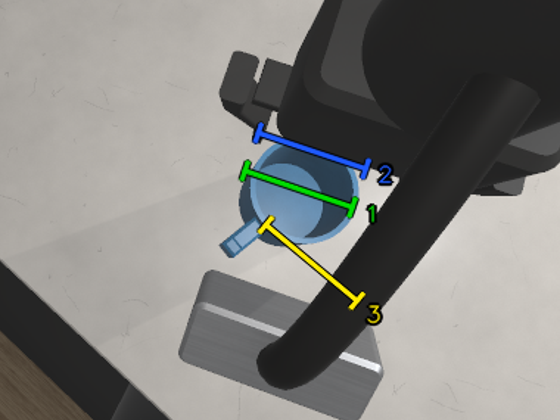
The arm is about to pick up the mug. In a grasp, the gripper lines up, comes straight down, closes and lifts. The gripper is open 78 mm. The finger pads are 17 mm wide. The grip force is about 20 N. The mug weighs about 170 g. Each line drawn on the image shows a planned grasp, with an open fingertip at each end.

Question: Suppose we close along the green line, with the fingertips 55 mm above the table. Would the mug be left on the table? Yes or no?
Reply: No
